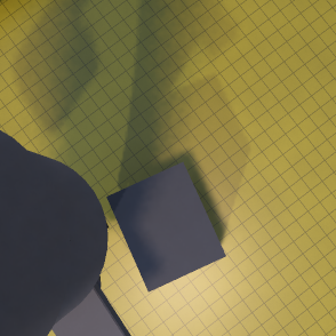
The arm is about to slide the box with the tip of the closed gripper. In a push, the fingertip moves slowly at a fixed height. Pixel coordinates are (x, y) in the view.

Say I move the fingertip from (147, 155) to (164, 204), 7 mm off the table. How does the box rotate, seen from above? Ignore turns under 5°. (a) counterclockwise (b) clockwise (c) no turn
c
